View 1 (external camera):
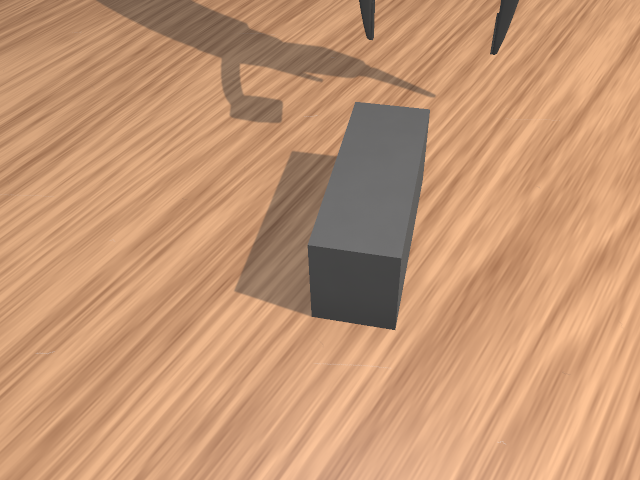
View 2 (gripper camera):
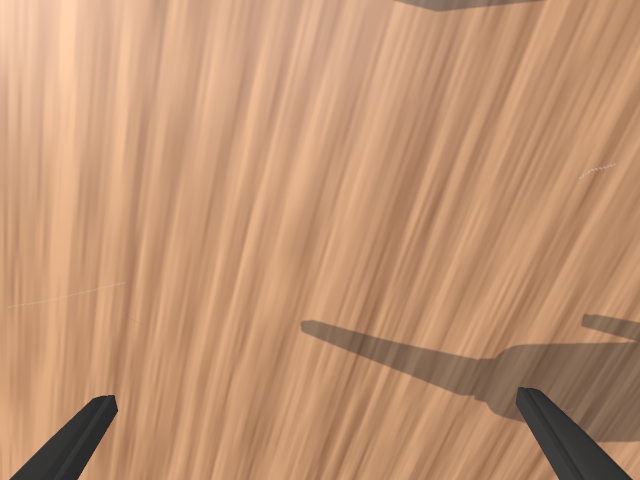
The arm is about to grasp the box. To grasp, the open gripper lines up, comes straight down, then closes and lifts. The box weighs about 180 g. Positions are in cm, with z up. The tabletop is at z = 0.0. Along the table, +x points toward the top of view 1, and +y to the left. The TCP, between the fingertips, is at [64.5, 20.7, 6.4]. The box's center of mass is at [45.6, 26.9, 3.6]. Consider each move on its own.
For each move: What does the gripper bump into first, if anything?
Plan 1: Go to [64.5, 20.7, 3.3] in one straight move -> Nothing
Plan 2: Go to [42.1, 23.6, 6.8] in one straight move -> The box
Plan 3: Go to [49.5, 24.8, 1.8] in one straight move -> Nothing
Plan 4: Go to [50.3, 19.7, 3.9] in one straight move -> The box
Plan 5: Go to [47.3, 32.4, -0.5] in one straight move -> The box
